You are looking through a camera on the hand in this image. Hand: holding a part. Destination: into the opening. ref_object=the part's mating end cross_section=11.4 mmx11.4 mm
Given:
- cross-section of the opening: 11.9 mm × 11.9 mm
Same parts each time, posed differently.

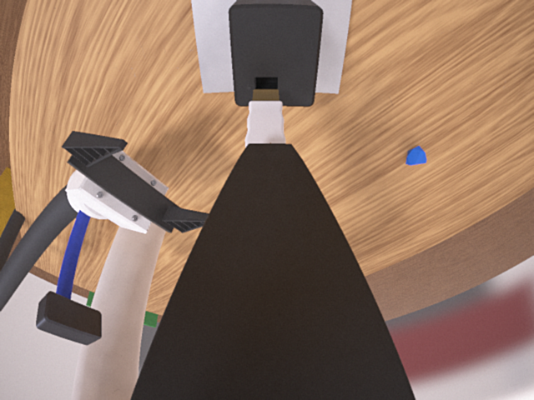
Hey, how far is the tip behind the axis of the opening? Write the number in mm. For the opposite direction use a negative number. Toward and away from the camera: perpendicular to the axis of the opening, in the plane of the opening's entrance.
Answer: 0.0
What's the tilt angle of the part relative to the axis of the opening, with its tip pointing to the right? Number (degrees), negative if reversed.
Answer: 0
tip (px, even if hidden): (265,99)
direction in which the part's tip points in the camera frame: [0.00, -0.77, 0.64]

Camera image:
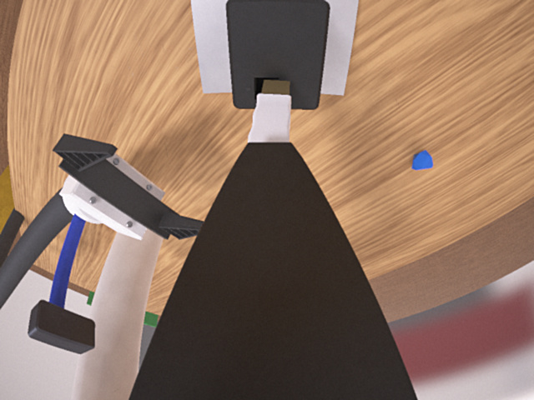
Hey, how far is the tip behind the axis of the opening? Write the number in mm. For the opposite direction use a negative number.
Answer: -0.7
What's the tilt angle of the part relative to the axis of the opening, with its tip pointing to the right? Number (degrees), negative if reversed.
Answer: 4
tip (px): (276,90)
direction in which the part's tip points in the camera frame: [0.09, -0.82, 0.57]

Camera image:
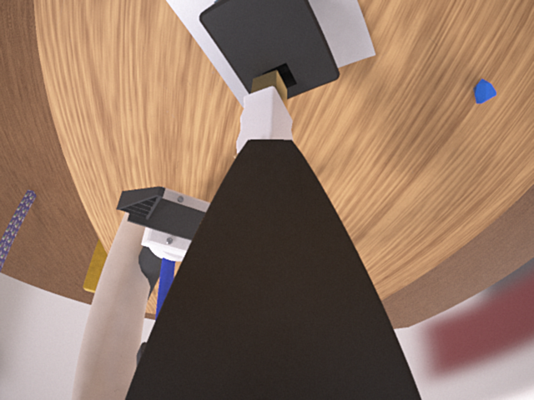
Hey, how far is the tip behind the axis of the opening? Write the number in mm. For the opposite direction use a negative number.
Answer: 1.7
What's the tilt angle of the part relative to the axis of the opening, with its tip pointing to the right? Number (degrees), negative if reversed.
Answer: 3
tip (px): (270,83)
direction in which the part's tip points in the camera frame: [0.03, -0.85, 0.52]

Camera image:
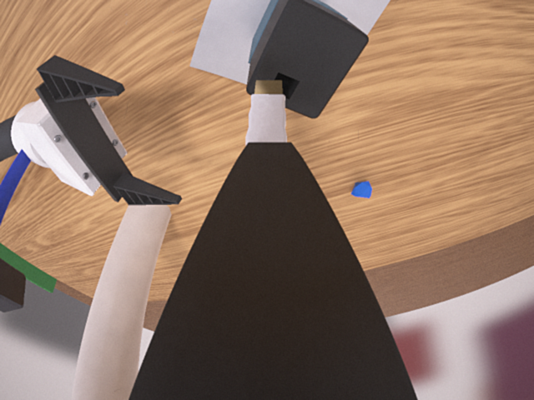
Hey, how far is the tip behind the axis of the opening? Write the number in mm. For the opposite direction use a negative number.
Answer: -4.0
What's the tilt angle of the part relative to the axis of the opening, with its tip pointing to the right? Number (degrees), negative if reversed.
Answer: 2
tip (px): (269,90)
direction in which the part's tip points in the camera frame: [0.03, -0.82, 0.57]

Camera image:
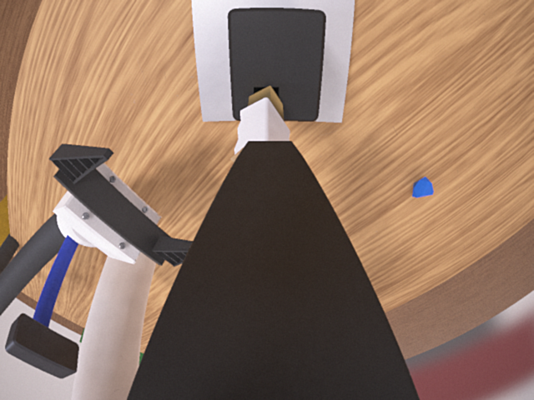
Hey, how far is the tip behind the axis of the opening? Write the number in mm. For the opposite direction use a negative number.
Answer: 0.1
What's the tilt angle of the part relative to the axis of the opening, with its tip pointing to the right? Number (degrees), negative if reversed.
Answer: -1
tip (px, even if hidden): (265,99)
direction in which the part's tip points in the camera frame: [0.00, -0.77, 0.64]

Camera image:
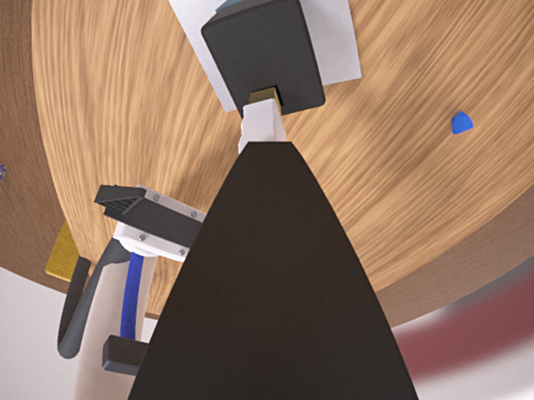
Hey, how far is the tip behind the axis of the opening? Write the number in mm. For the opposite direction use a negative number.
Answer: 0.3
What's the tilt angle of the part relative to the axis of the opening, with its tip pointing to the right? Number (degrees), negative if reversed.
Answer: 0
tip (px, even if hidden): (265,99)
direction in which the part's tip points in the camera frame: [0.00, -0.77, 0.64]

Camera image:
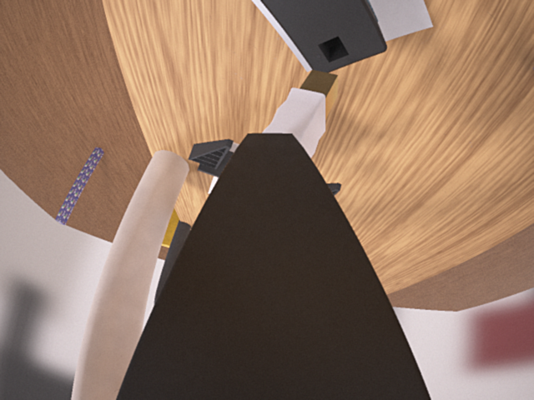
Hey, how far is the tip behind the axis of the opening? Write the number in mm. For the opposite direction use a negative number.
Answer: 2.0
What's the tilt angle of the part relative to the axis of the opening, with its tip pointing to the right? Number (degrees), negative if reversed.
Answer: 16
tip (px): (325,82)
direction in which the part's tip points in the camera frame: [0.45, -0.82, 0.36]
